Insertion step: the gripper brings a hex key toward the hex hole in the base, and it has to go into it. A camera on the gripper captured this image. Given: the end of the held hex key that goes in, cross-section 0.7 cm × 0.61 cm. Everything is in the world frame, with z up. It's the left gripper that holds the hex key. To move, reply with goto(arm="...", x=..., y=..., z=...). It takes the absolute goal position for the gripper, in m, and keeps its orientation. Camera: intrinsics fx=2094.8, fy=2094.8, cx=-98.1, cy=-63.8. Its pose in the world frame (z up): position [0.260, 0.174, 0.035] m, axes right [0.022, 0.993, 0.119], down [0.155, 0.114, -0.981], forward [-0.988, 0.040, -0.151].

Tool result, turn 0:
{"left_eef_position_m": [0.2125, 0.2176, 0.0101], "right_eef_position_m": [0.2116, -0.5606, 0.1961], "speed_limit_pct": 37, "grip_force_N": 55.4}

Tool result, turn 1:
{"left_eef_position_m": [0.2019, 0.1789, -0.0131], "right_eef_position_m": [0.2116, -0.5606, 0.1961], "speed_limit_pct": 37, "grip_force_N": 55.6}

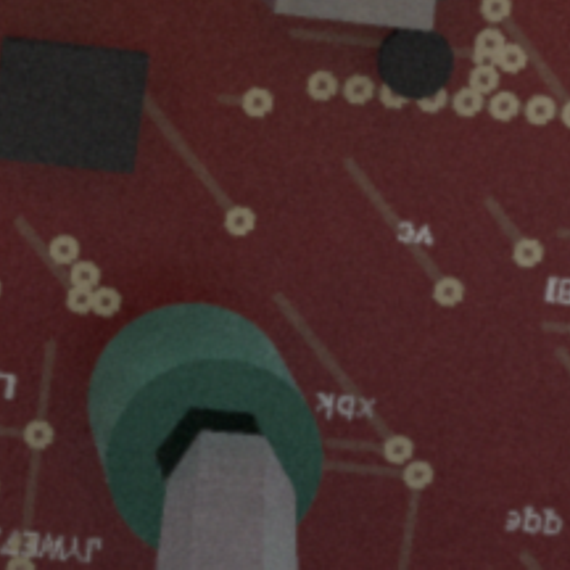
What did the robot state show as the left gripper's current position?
[0.2019, 0.1789, -0.0131]
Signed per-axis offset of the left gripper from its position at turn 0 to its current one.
[-0.0106, -0.0387, -0.0232]
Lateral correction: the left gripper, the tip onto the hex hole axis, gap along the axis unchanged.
goto(arm="left", x=0.2019, y=0.1782, z=-0.0127)
